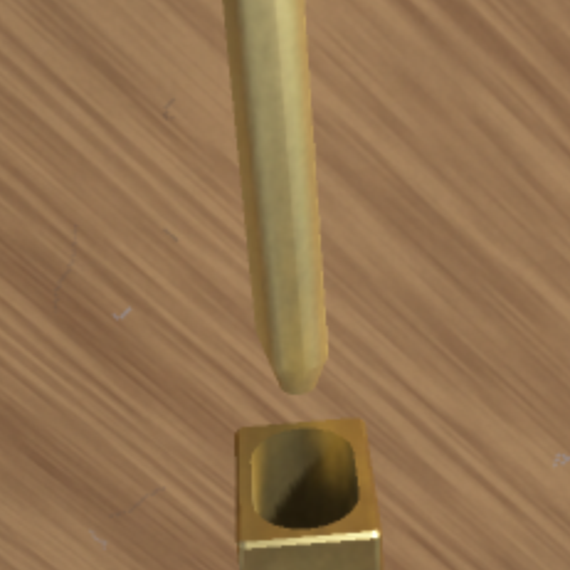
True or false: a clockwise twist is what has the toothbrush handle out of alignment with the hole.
False

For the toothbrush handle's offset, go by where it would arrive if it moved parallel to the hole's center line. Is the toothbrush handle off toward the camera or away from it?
away

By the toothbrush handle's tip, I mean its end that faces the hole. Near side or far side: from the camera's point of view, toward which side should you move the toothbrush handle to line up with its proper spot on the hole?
Near side
